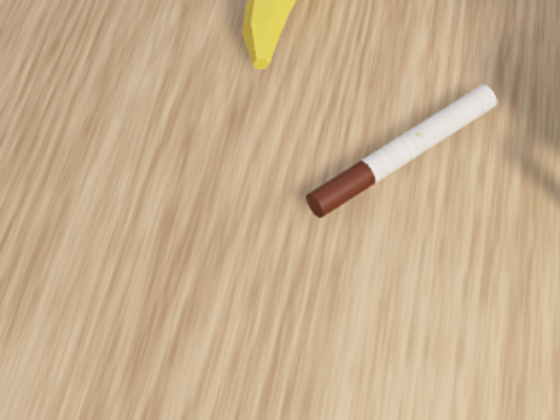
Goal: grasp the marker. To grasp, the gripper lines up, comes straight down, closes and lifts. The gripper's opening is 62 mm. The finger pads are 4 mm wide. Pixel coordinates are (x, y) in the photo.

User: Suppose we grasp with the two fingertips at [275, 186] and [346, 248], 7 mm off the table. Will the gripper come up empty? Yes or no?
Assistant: Yes
